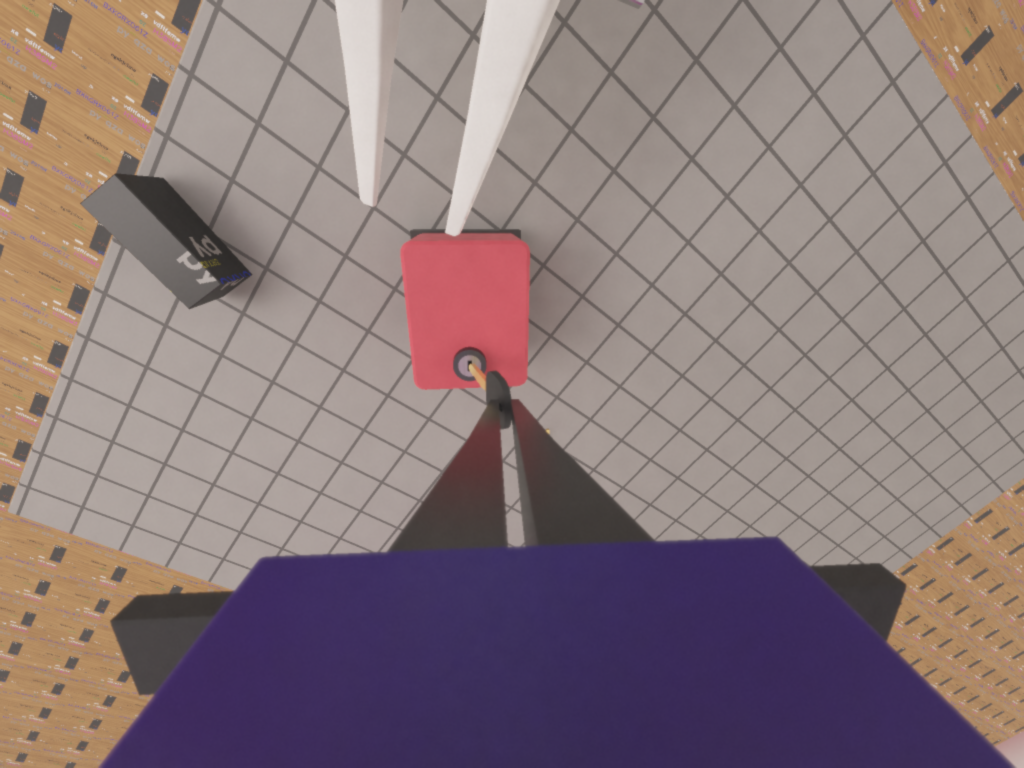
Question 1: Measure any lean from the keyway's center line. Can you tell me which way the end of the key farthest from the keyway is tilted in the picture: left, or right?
Right
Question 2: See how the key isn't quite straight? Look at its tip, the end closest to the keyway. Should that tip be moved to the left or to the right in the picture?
Right
